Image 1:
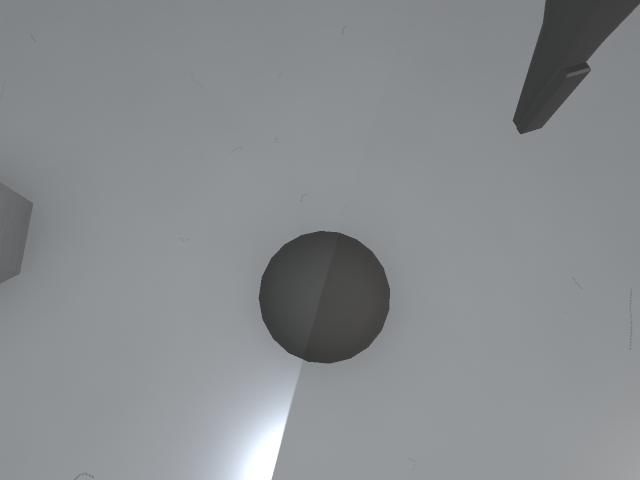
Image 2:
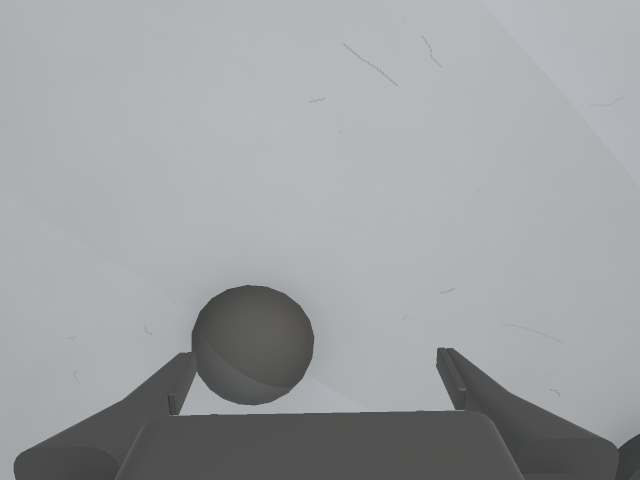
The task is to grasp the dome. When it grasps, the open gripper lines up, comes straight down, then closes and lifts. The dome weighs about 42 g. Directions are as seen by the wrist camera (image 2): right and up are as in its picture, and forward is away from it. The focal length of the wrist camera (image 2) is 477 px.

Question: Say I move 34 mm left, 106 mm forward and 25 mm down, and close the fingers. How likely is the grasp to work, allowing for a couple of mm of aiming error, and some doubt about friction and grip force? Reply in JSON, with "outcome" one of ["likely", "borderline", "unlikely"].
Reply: {"outcome": "borderline"}

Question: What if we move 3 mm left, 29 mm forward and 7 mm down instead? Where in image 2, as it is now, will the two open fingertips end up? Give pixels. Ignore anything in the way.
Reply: (210, 360) and (407, 356)

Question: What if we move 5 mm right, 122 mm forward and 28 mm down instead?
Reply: (264, 355) and (389, 352)

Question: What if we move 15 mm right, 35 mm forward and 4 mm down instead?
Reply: (265, 347) and (454, 344)

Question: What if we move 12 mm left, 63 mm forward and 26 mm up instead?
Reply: (207, 259) and (370, 257)
